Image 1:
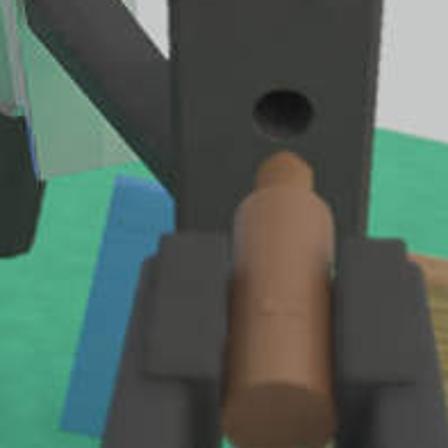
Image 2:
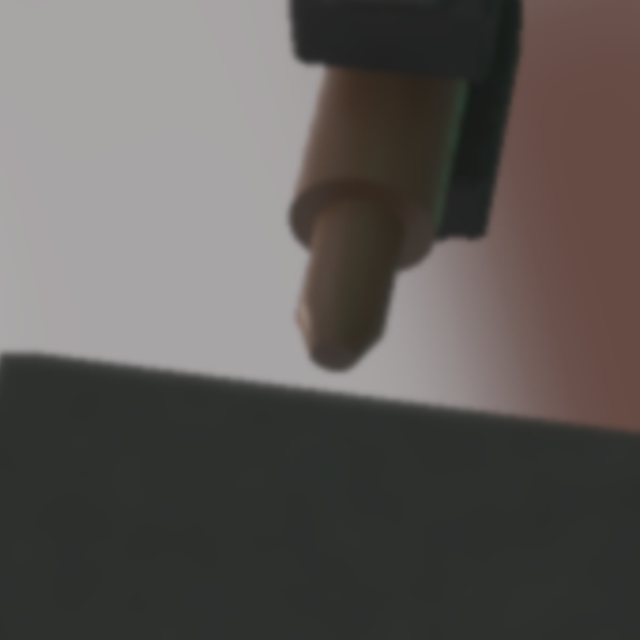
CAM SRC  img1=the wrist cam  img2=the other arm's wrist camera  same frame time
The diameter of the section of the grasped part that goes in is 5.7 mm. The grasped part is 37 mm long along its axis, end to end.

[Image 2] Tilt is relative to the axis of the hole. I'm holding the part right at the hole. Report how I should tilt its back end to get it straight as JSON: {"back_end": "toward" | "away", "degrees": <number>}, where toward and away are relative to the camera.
{"back_end": "away", "degrees": 3}

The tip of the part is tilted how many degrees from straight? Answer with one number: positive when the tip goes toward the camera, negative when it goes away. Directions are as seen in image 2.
-3°

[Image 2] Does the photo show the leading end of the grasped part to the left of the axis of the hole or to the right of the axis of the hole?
left
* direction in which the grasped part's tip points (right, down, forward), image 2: [-0.19, 0.83, -0.52]
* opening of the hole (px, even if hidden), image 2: (319, 504)
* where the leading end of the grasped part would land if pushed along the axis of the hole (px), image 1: (281, 104)
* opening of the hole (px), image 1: (282, 115)
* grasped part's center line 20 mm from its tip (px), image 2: (386, 114)
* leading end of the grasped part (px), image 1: (284, 163)
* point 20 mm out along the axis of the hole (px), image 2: (383, 251)
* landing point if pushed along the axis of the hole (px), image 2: (295, 499)

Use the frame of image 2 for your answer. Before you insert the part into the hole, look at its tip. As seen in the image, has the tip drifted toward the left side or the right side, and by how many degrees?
The right side, 2 degrees

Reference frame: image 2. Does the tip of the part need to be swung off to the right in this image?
No.
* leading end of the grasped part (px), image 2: (332, 358)
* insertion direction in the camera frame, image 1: [-0.03, -0.61, 0.79]
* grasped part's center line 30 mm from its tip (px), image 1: (279, 365)
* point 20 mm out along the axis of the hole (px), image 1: (289, 230)
